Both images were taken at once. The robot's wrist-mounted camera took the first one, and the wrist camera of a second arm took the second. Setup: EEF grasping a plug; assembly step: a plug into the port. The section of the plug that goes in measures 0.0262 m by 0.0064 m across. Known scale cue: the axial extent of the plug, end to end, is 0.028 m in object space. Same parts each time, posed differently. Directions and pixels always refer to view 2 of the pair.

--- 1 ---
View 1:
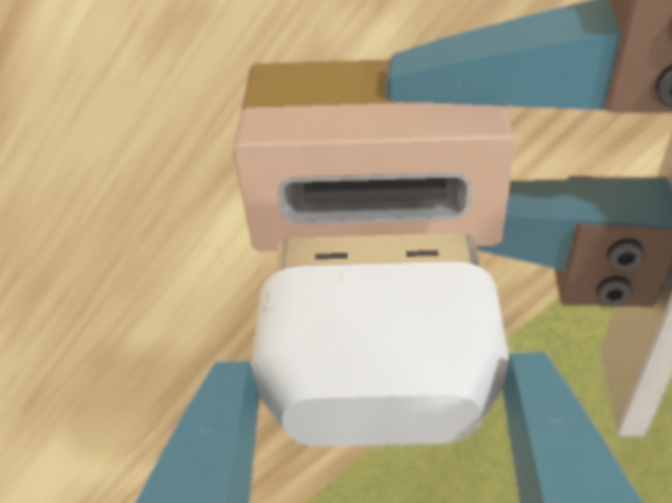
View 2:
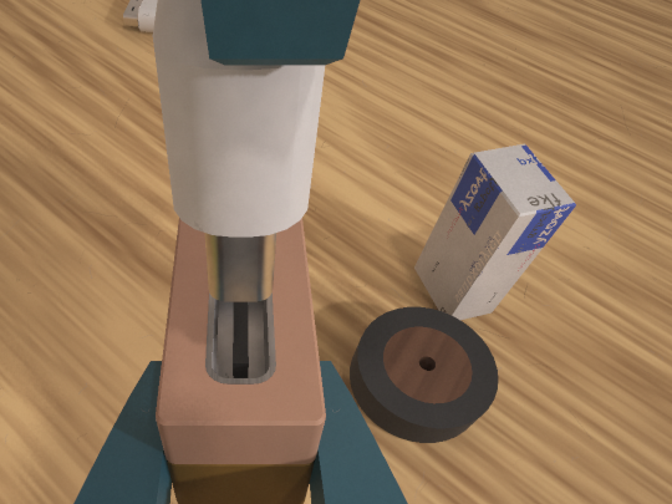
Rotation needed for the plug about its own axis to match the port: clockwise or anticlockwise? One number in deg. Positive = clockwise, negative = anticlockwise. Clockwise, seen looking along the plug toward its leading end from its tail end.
0

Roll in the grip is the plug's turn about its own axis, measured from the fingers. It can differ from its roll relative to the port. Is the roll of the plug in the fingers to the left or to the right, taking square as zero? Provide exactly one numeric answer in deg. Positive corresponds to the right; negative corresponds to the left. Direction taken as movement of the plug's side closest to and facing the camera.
0
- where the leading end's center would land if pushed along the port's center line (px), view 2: [240, 297]

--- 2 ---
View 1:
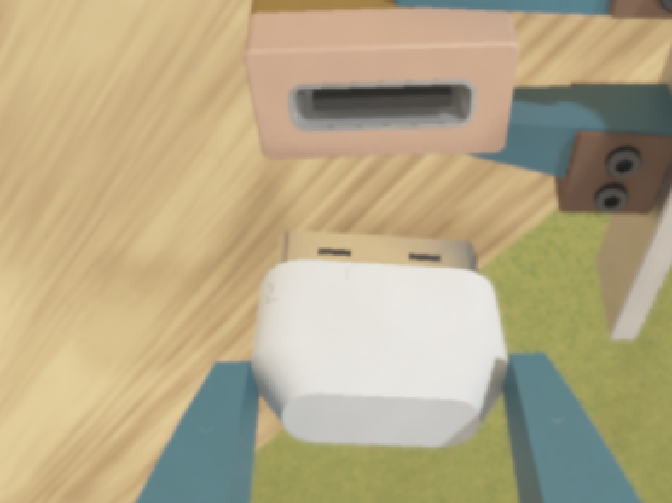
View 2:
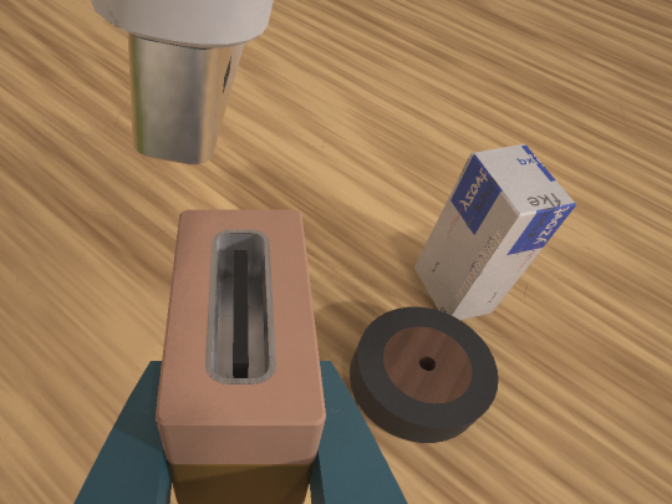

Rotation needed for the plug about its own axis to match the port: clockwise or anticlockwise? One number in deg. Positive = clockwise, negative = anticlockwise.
-7

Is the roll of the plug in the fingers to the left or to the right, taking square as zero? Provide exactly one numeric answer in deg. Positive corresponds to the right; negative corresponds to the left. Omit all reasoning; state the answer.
-7
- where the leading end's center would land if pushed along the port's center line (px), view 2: [210, 289]

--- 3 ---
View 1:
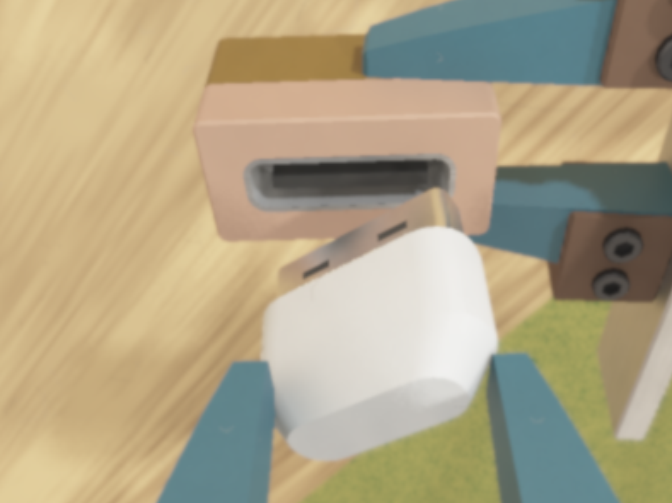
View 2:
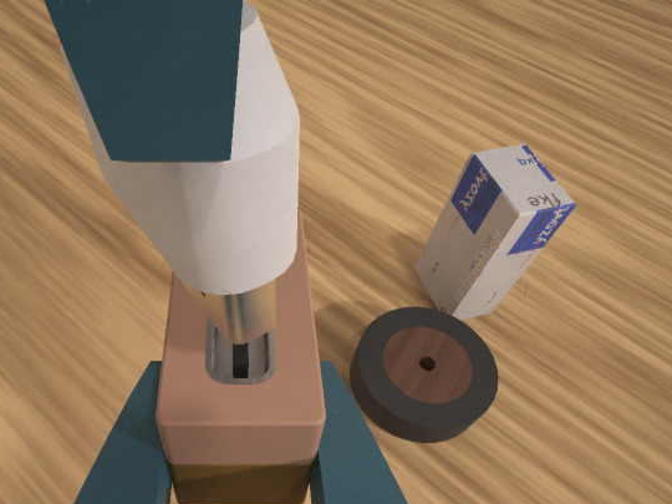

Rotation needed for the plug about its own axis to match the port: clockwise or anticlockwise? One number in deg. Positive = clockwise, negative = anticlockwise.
31

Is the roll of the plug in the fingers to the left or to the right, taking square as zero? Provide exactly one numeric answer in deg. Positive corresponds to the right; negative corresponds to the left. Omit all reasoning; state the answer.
31
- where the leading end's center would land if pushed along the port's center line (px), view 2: [204, 306]

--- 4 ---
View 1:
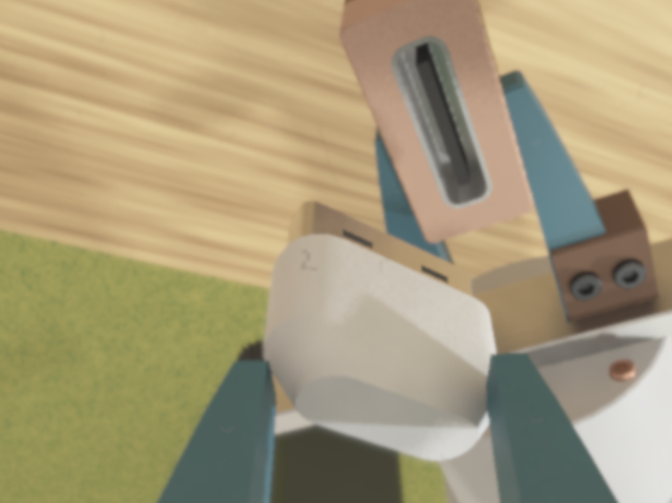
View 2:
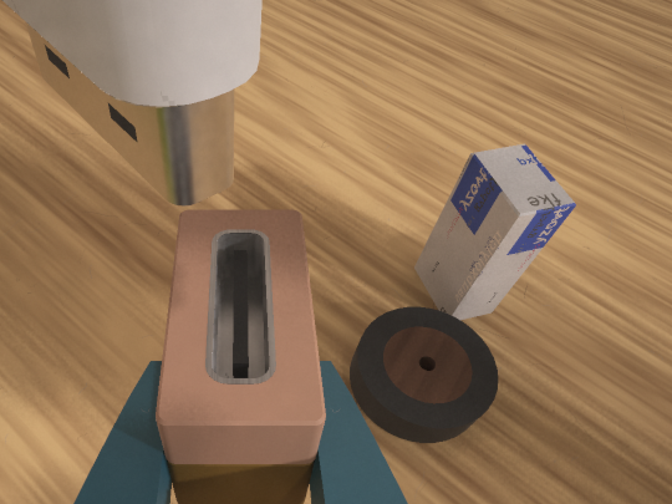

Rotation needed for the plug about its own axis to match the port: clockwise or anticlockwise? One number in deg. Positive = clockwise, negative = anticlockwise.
37

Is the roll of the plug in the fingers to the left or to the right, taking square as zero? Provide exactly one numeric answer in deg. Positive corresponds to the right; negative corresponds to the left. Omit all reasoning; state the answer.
-32
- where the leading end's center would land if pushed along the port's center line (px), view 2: [161, 306]

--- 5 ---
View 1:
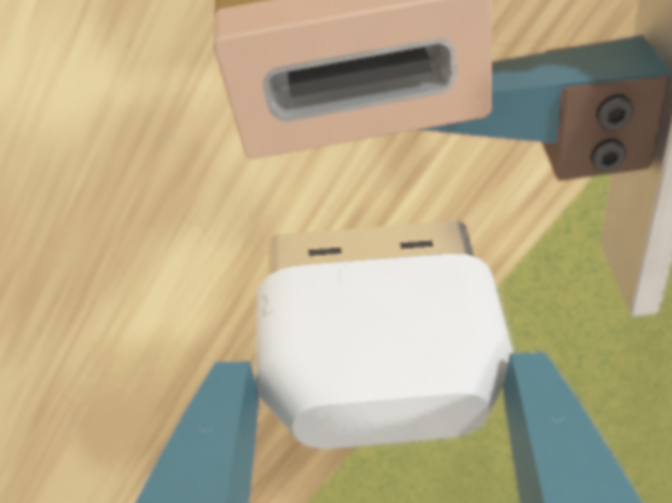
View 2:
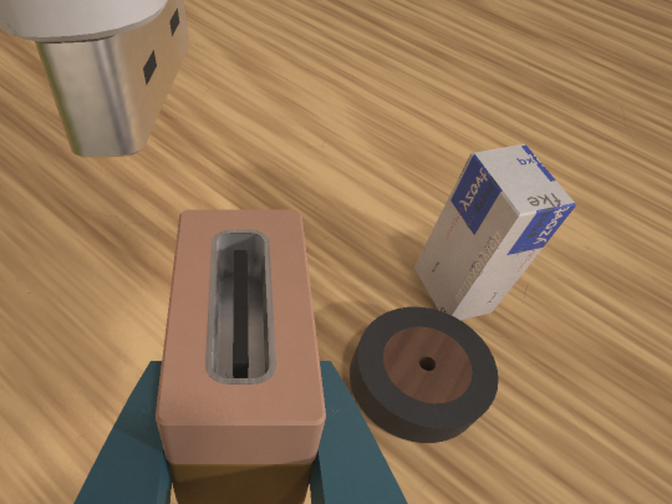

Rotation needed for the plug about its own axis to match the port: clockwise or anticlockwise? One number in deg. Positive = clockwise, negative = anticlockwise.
-5

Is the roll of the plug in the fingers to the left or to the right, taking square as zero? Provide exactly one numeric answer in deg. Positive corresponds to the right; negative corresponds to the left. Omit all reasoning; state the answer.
0
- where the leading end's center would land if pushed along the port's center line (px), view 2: [168, 279]

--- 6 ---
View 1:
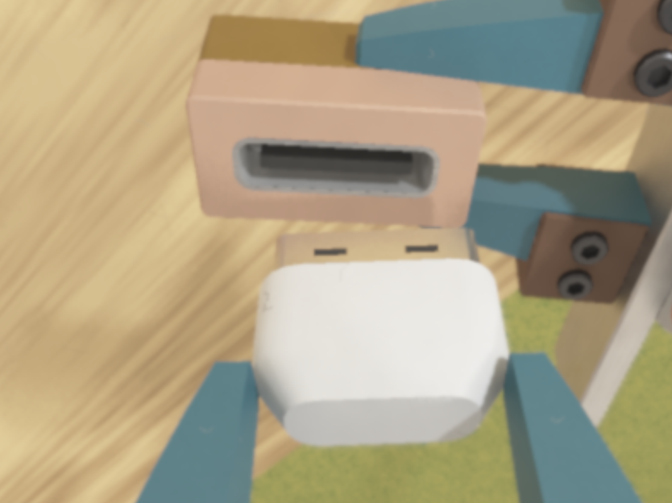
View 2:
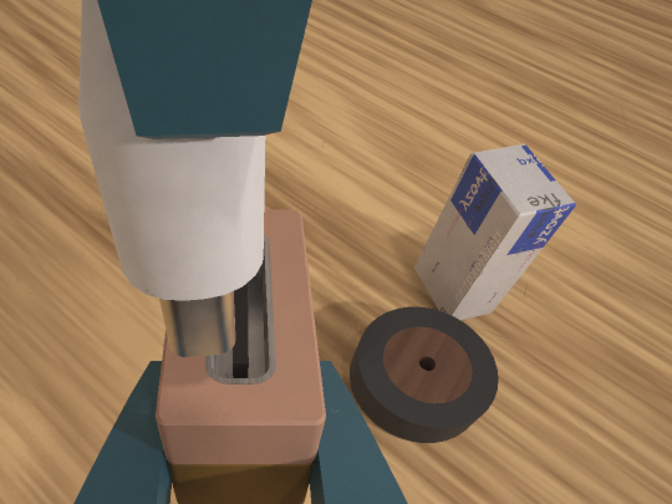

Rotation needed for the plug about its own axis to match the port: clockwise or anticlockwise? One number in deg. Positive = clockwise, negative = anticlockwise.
5

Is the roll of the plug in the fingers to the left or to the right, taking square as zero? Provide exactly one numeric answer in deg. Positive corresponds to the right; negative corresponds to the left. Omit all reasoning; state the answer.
0
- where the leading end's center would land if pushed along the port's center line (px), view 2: [203, 328]
